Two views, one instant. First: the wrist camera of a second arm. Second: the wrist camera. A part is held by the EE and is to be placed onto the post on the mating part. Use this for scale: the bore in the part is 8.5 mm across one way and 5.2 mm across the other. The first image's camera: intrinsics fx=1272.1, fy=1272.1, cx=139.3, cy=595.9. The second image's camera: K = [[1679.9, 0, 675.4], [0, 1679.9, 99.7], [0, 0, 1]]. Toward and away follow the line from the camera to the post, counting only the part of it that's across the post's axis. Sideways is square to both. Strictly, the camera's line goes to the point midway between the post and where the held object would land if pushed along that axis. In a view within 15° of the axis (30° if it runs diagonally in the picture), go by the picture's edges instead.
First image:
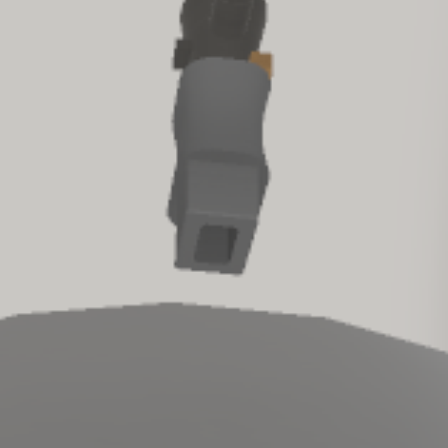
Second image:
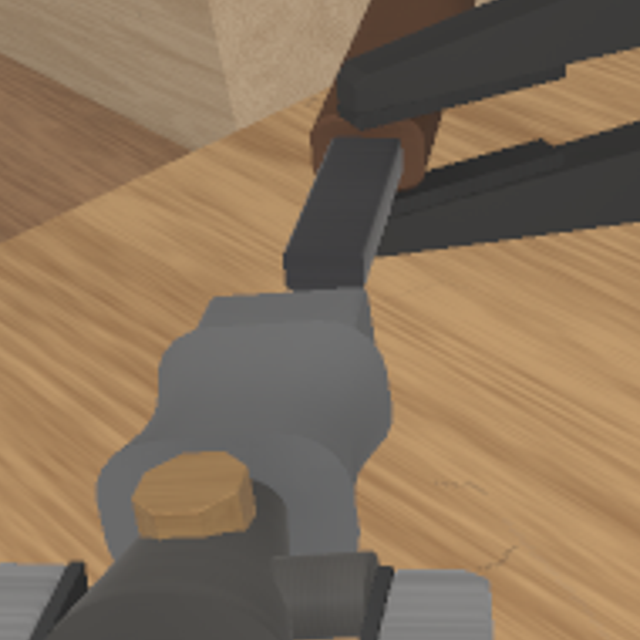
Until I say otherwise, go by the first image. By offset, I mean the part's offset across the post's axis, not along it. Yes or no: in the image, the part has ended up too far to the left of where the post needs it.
No

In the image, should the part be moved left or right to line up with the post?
Left

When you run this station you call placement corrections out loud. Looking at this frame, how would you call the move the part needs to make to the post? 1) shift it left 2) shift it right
1

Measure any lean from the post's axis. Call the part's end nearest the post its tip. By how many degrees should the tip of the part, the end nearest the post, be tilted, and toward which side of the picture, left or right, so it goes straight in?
3° to the right

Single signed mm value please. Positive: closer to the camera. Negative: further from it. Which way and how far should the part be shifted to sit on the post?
-2.2
